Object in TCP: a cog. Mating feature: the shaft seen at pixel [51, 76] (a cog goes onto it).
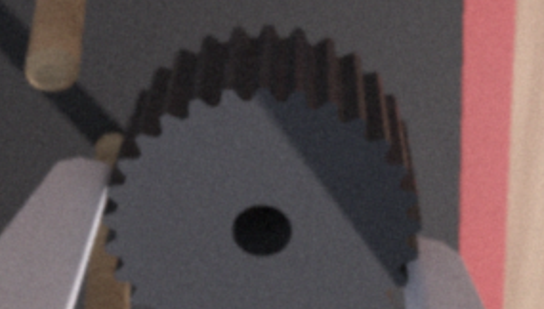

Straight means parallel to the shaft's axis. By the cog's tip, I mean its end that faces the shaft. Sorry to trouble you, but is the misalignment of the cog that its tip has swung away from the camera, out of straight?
Yes

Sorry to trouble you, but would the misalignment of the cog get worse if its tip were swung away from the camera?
Yes

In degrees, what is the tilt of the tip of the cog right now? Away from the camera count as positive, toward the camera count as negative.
+8°

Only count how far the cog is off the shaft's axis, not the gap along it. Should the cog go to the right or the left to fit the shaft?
It should go to the left.

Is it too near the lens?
No

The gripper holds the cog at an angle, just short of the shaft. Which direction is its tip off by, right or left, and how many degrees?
Right, 8 degrees
